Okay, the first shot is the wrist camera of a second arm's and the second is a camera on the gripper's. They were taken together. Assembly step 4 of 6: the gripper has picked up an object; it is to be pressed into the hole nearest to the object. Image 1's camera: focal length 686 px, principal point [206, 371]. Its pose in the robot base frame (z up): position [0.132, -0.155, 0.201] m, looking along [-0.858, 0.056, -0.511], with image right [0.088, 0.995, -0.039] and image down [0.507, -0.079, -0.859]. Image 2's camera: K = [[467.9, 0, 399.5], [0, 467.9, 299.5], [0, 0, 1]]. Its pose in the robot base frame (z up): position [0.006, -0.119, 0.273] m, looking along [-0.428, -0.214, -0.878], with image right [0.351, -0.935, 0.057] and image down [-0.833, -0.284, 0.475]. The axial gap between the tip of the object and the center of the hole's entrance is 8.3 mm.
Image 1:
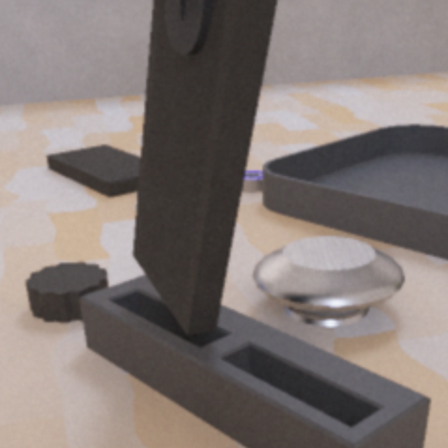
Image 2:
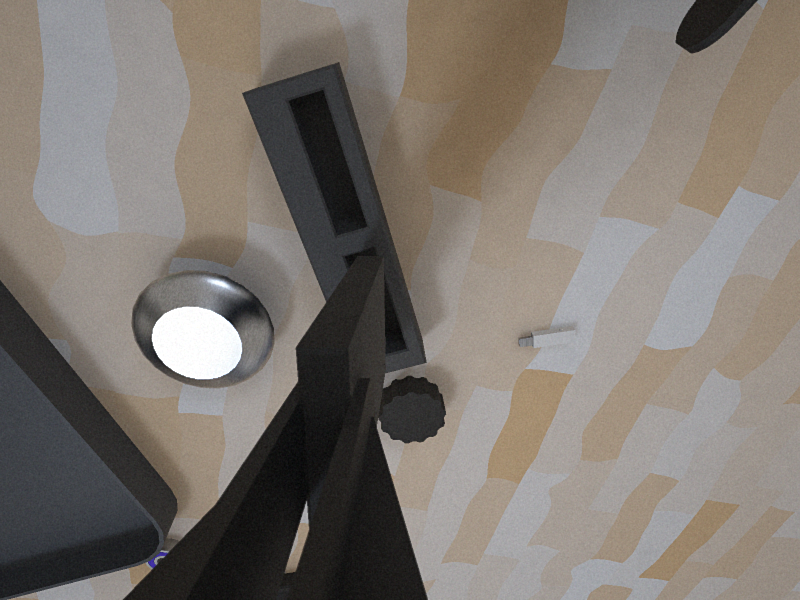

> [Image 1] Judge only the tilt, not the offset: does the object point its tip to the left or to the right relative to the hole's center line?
left

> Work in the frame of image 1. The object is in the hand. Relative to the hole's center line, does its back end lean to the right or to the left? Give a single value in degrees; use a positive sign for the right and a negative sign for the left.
+9.5

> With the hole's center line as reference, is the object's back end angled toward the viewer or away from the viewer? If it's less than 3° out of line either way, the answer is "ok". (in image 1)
toward

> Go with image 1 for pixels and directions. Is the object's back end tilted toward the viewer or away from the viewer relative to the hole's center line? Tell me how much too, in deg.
toward, 9.9°

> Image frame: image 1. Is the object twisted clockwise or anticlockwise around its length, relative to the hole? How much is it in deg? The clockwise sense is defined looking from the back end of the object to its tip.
clockwise, 15.0°

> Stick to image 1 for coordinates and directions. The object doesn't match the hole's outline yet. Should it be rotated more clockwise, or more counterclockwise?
It should be rotated more counterclockwise.
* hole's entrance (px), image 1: [166, 315]
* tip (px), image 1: [171, 293]
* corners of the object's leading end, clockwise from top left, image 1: [135, 259], [156, 256], [211, 331], [188, 335]
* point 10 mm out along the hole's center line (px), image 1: [164, 289]
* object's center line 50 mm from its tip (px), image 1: [189, 154]
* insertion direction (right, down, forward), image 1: [0.04, 0.86, 0.51]
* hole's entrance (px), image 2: [377, 306]
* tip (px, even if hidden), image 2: [372, 314]
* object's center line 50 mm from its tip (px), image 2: [357, 362]
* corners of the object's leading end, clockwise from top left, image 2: [360, 257], [381, 257], [383, 366], [364, 366]
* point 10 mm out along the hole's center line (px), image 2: [378, 317]
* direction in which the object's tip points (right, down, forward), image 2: [0.04, -0.27, 0.96]
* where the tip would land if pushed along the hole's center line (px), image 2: [372, 304]
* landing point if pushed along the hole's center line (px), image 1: [173, 314]

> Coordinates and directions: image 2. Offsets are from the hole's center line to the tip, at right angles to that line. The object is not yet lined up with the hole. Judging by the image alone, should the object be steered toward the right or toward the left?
Toward the right
